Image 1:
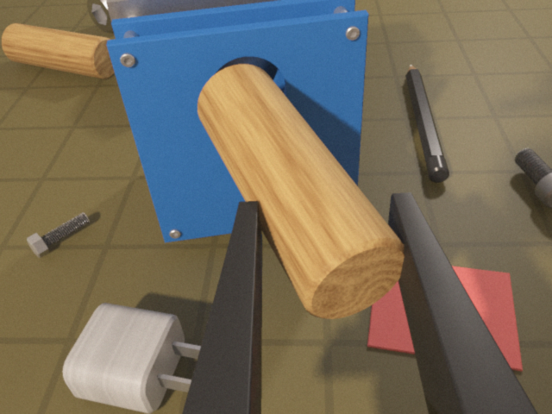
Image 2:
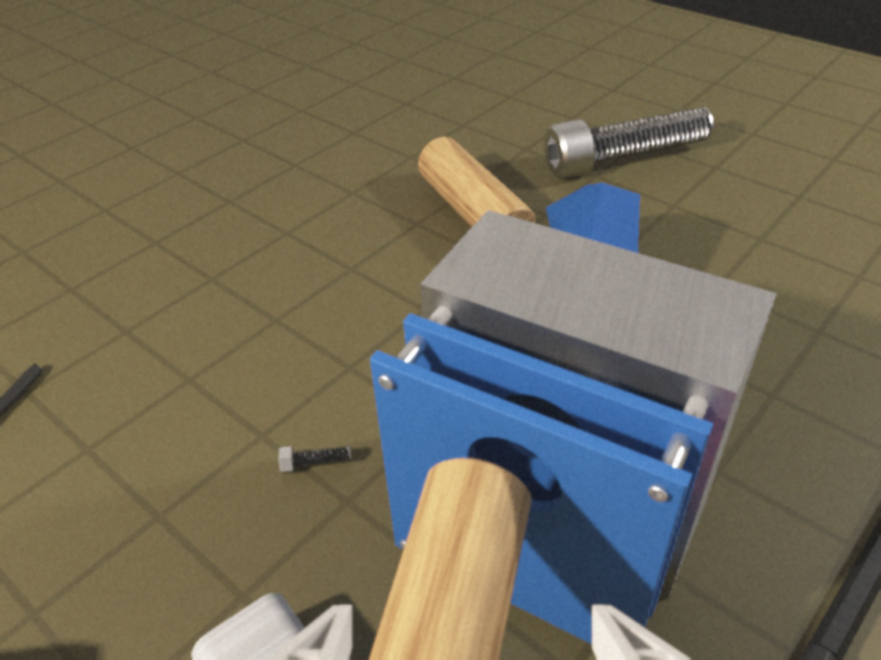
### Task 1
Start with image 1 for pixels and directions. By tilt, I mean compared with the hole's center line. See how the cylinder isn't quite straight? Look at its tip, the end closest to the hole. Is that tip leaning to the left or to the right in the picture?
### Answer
Left
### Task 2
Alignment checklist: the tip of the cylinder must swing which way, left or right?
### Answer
right
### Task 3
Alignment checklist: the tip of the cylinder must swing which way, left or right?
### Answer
right
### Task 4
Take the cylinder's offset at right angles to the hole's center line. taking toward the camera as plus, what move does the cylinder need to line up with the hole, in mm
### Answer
-3.9 mm
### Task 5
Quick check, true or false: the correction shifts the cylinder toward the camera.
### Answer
False
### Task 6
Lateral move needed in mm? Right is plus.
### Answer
4.7 mm
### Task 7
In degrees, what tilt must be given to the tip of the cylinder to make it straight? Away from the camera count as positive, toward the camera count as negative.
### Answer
+5.0°
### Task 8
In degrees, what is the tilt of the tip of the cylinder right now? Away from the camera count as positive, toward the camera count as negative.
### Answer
-5.0°
